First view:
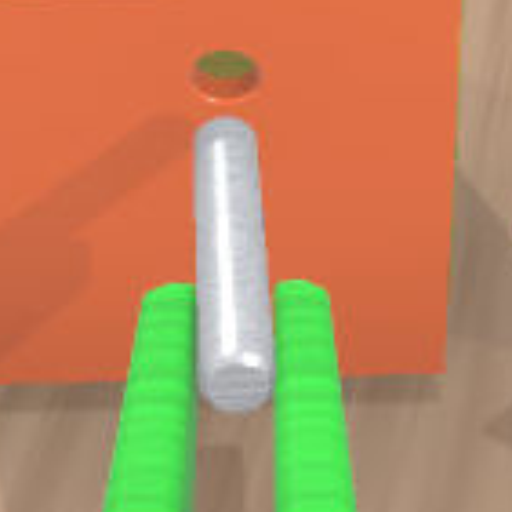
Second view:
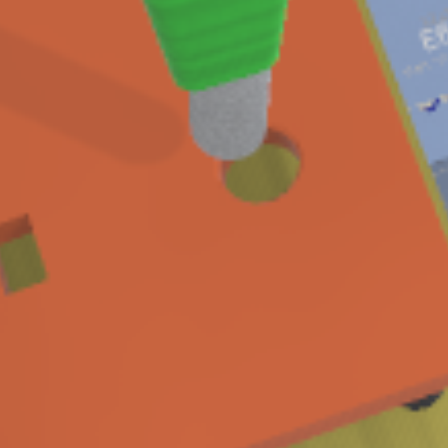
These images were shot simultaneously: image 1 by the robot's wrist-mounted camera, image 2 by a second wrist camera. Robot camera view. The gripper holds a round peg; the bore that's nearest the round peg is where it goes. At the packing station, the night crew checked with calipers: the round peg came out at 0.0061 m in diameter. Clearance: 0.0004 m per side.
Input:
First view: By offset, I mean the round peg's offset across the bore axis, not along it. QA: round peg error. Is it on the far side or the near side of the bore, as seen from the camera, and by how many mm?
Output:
Far side, 1 mm
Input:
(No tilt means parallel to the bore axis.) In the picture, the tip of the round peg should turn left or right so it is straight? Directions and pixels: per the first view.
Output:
right
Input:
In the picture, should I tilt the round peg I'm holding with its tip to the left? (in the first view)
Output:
No
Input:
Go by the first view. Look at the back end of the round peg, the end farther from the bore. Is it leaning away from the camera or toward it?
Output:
Toward it
